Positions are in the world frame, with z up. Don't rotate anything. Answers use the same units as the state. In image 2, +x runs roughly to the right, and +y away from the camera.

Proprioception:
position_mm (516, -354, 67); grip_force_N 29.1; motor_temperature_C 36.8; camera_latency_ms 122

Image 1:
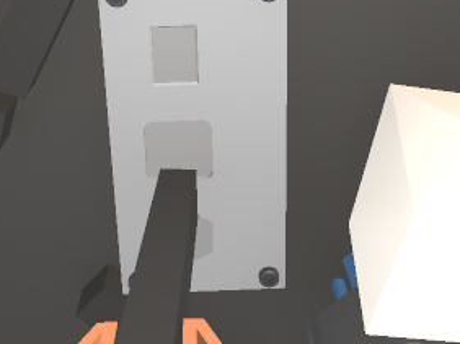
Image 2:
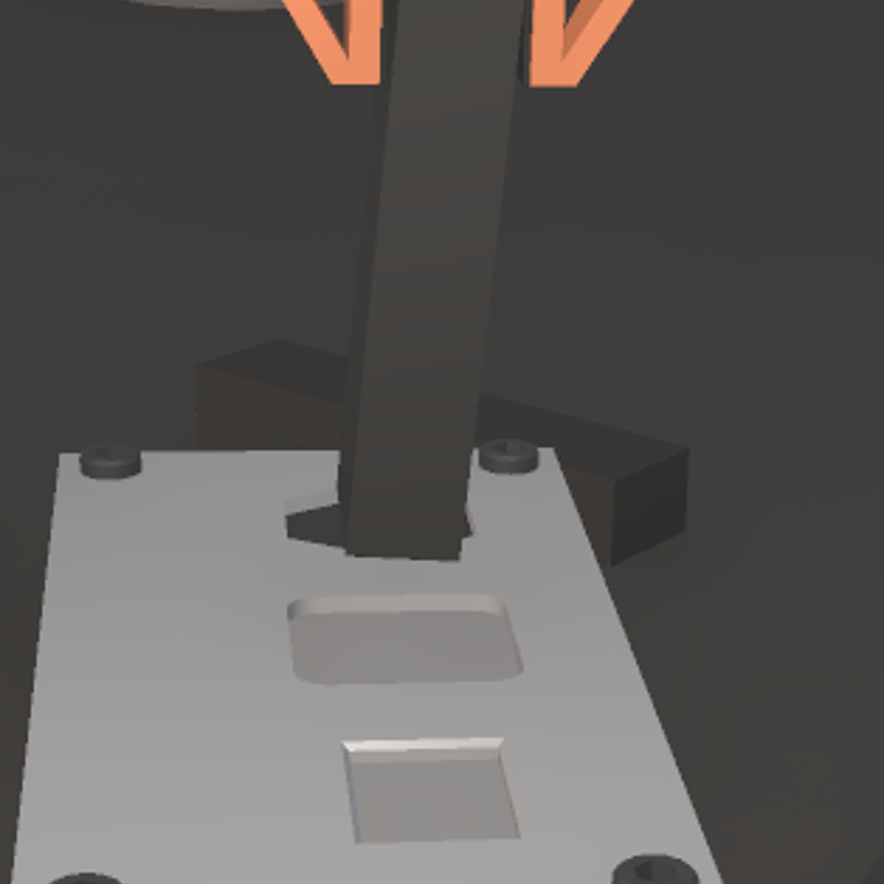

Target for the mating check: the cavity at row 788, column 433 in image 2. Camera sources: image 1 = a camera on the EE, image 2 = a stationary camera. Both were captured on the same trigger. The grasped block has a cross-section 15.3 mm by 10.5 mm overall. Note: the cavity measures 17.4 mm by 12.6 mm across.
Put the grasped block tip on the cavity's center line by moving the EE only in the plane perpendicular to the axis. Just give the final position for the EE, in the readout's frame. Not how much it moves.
(516, -393, 67)
